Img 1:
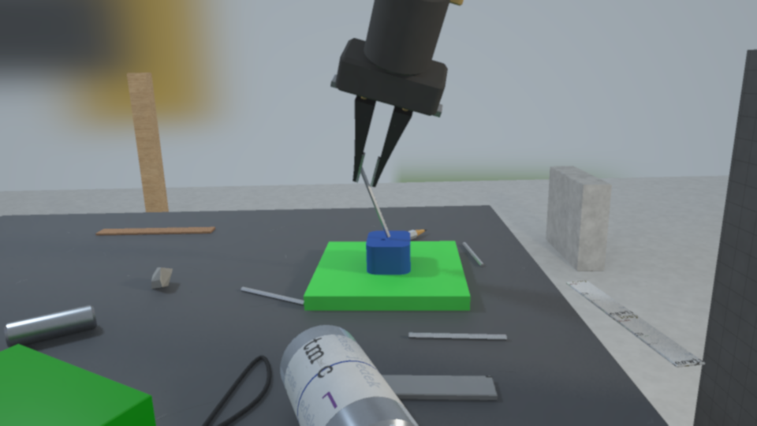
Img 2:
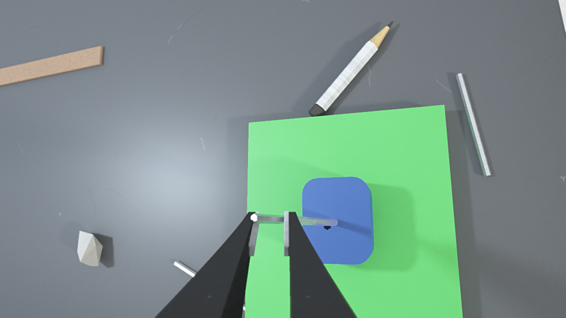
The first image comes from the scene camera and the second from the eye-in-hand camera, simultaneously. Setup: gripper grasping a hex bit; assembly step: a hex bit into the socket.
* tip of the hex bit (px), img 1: (388, 237)
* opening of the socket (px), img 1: (383, 239)
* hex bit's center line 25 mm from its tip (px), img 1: (379, 213)
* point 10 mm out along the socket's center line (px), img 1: (382, 229)
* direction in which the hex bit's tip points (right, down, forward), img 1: [0.37, 0.91, 0.20]
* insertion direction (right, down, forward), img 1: [0.02, 0.97, 0.25]
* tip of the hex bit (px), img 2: (335, 222)
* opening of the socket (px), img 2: (327, 225)
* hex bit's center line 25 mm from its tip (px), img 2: (312, 221)
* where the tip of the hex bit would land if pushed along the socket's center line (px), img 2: (335, 222)
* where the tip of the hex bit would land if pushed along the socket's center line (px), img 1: (388, 238)
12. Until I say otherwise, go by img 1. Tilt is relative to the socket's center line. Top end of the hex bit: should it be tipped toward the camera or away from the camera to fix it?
toward
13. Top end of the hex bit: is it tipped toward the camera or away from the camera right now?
away
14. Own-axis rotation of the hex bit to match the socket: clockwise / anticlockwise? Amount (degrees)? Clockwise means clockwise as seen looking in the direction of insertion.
Hard to tell from this view: probably between 18.0° clockwise and 16.0° anticlockwise. A closer look or another angle would help.
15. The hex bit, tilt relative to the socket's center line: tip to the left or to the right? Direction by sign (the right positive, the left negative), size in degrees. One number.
20.2
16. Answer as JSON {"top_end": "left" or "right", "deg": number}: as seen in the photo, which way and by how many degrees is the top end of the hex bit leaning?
{"top_end": "left", "deg": 20.2}
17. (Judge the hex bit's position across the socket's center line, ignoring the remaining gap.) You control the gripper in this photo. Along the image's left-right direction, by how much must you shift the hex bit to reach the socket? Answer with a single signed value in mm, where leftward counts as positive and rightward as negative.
+5.3 mm
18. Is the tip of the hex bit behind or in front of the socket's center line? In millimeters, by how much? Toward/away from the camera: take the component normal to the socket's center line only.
behind, 1.7 mm
